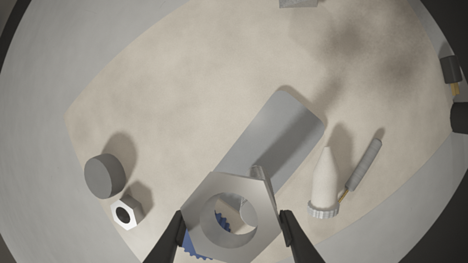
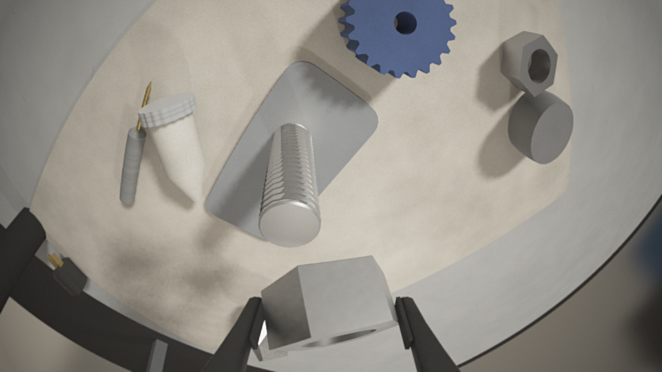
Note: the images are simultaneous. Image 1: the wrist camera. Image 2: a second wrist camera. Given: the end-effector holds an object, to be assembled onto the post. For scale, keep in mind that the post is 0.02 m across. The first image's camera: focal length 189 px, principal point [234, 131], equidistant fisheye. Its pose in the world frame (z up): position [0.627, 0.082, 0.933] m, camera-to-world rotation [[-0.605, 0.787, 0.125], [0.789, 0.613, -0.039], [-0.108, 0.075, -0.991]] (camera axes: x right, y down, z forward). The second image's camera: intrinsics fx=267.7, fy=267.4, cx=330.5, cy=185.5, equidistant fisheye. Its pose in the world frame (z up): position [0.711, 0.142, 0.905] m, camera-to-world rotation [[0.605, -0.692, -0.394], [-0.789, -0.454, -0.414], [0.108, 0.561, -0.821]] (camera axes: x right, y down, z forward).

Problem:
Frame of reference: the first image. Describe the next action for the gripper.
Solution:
Swing the object's tail end 7.2 deg right and 16.6 deg away from the camera, pivoting on its leading end. Shift the object 9.7 mm right and 8.2 mm away from the camera. Then guide it straight on.
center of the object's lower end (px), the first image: [237, 212]
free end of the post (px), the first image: [258, 212]
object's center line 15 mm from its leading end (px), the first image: [229, 220]
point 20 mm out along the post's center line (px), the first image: [258, 235]
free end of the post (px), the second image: [289, 227]
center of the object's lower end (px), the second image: [325, 282]
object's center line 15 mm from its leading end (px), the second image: [337, 332]
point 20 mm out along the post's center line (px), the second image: [289, 281]
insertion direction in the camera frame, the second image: [-0.11, -0.56, 0.82]
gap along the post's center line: 15.2 mm
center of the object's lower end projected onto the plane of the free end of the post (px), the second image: [321, 244]
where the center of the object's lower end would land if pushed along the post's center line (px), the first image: [240, 197]
